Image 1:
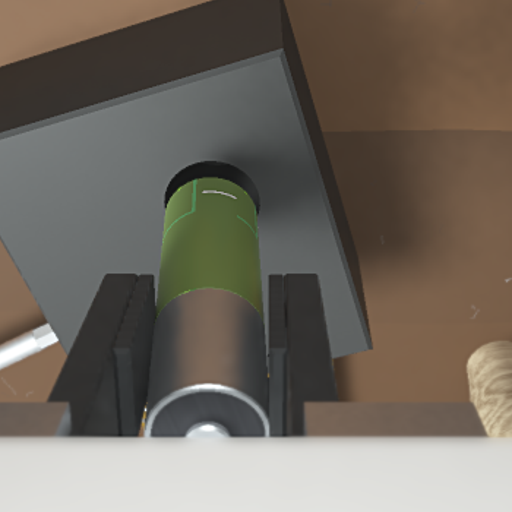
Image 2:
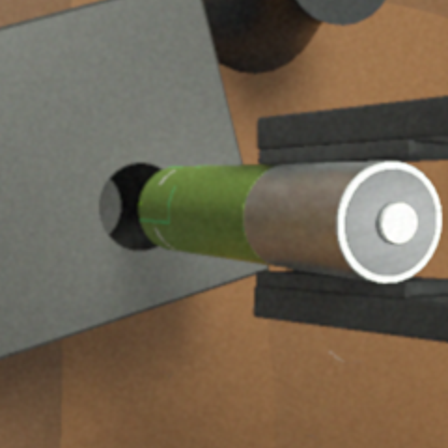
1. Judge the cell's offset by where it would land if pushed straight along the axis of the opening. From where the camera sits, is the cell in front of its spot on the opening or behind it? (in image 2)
behind
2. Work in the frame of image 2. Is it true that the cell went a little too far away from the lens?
Yes
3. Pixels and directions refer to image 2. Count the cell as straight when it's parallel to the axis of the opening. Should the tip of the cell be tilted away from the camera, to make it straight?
Yes
